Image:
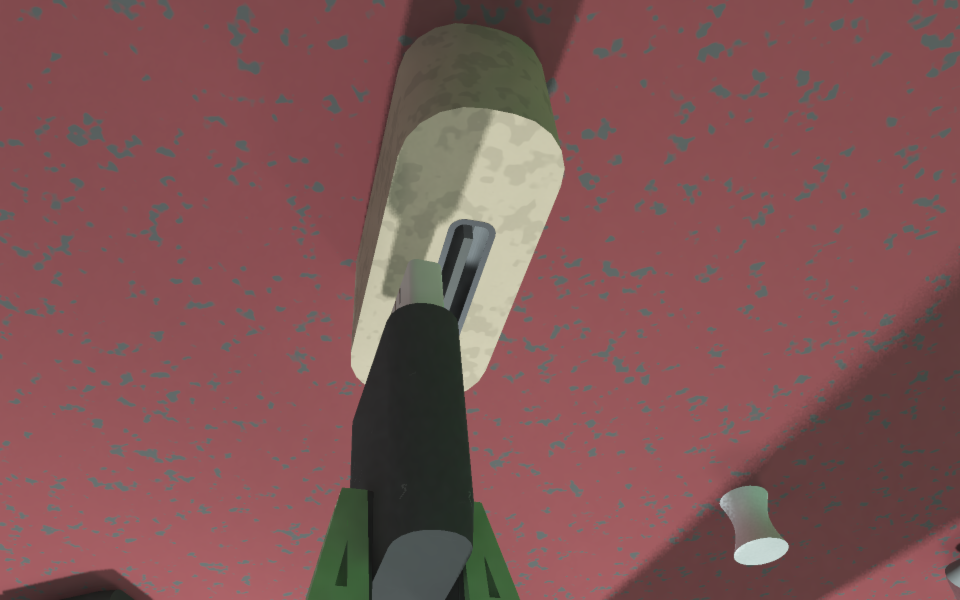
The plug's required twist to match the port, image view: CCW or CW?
CCW
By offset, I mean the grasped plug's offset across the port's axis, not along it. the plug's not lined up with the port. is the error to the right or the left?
to the left
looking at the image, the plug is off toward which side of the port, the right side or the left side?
the left side
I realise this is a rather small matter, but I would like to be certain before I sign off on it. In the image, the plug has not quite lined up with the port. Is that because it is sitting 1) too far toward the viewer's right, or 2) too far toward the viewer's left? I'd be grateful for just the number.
2
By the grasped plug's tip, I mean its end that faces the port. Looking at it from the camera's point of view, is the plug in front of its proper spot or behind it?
front
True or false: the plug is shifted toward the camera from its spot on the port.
True
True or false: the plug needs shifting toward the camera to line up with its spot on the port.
False
